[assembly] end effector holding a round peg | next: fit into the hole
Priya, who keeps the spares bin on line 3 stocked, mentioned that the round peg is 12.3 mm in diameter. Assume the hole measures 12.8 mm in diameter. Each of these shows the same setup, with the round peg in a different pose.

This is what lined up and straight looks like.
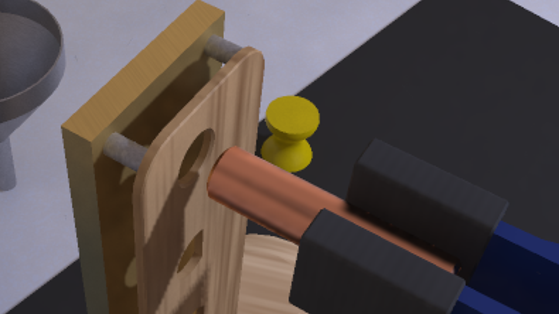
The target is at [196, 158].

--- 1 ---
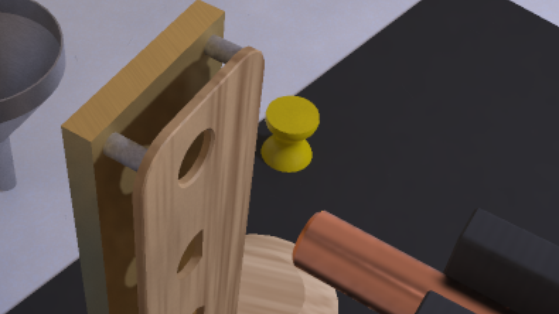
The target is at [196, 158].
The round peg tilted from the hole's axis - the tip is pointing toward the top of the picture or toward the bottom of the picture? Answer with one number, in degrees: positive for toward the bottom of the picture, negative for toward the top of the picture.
-1

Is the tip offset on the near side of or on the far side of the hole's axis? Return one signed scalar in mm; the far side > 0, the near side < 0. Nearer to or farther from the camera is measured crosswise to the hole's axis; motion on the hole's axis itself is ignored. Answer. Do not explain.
-5.9

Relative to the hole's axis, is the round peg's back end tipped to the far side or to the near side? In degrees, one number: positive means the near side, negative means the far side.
1

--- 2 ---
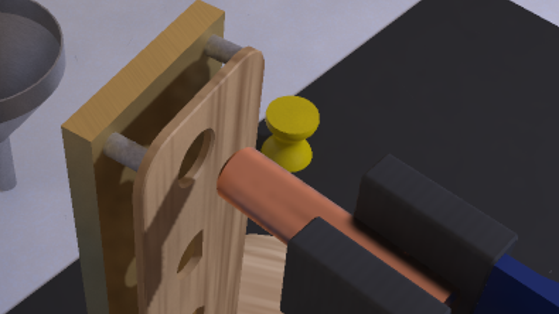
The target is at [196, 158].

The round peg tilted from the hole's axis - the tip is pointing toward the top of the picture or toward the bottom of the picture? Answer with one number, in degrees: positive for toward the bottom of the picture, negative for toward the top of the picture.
-7

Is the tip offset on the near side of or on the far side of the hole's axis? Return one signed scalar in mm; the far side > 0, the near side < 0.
-0.8

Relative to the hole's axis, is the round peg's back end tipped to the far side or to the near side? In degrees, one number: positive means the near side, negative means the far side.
8

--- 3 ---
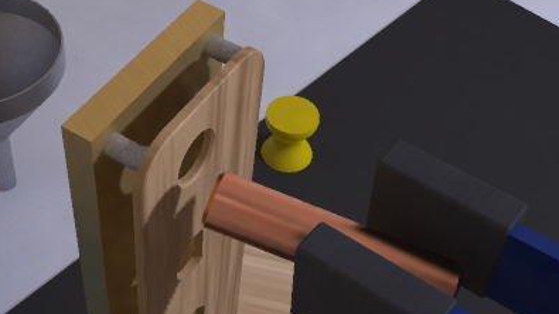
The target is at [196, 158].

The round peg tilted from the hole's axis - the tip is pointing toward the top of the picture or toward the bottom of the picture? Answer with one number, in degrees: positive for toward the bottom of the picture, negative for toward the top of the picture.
6

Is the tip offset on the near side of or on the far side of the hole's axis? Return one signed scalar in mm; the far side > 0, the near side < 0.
-4.5

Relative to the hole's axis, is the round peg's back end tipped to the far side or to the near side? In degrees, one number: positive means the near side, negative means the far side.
-16

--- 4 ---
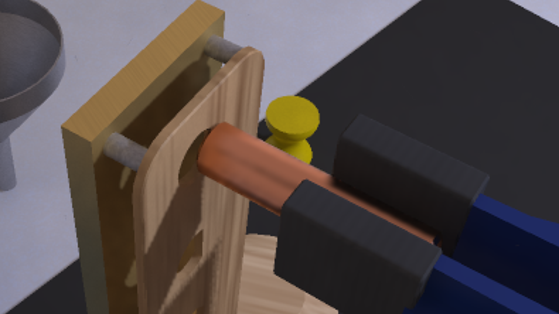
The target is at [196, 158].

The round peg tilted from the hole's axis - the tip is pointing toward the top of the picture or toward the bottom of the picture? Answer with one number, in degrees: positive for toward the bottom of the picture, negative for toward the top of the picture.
-1

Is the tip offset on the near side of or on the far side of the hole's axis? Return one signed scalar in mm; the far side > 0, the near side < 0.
2.8

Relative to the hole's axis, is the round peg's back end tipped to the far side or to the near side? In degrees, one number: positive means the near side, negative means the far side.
2

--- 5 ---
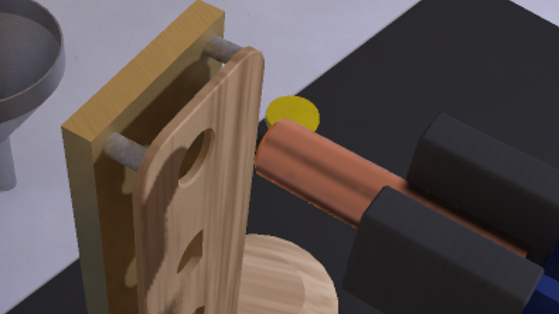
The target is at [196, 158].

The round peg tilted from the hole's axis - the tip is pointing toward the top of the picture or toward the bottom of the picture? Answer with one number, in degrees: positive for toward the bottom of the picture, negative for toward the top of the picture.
-2

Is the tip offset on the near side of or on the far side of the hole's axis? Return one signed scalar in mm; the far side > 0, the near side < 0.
-10.4

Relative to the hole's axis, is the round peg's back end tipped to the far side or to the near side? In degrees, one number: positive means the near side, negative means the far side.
1

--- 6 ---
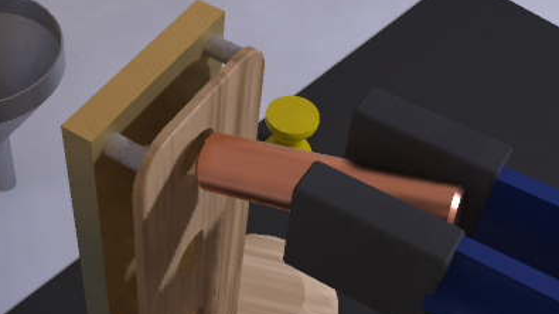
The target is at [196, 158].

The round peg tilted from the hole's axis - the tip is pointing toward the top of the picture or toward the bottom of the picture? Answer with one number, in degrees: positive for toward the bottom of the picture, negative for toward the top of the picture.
13

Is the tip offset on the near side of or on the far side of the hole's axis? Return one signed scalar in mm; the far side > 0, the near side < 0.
-3.8

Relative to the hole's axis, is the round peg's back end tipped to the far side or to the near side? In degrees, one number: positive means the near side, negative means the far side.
7

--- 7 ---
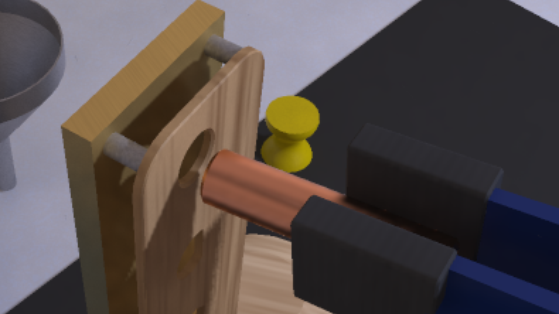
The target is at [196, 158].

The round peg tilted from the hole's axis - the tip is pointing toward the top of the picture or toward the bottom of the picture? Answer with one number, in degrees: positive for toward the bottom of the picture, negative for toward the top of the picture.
6

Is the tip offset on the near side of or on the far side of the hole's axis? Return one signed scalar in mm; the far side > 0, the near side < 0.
0.3

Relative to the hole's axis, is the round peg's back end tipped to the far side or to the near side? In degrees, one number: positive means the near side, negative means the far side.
-2
